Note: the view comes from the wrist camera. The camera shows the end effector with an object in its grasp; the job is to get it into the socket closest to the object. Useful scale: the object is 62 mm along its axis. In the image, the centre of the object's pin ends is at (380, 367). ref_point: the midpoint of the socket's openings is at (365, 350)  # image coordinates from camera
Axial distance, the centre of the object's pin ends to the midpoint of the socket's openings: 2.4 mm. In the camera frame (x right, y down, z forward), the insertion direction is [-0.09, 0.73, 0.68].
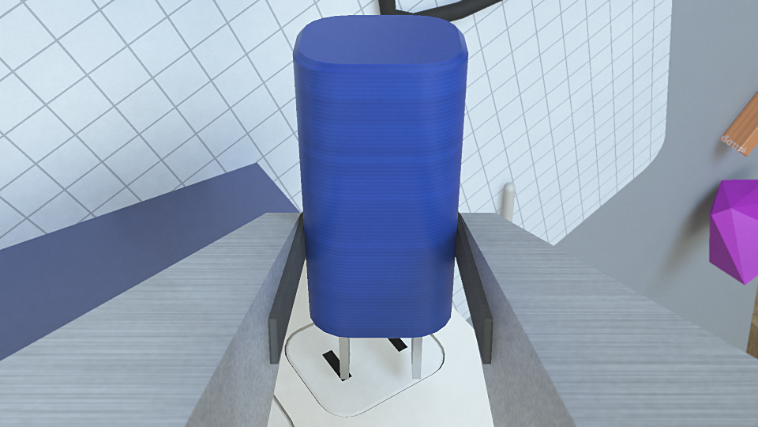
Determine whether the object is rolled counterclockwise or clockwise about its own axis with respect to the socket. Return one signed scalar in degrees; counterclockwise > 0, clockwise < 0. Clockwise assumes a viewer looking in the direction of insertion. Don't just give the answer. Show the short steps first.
Across its tip, its midline runs from (341, 367) to (419, 367)
Matched to the socket, that would run from (347, 384) to (411, 351)
So it's rolled about 36° clockwise
Answer: -36
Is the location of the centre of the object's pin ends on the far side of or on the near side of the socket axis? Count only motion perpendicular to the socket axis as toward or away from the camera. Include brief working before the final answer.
Tip at (380, 367), socket at (365, 350)
Gap along the axis ≈ 2.4 mm
Pushed straight in, it lands at (379, 375)
Its miss has a component of 22.5 px to the near side
Scale that way ≈ 4.42 px/mm
Offset = 22.5 / 4.42 = 5.1 mm
Answer: Near side
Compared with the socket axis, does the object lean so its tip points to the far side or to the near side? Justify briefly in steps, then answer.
If it were straight, the object would be seen about 36° from end-on
It's seen about 46° from end-on
Its rear end leans 46 - 36 = 10° to the far side, so its tip points to the near side
Answer: Near side
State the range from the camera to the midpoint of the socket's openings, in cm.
14.7 cm
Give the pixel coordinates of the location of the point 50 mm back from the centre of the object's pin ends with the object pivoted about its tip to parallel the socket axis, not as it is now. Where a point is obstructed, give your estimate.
(415, 148)
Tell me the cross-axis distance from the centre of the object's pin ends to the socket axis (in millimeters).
6.0 mm
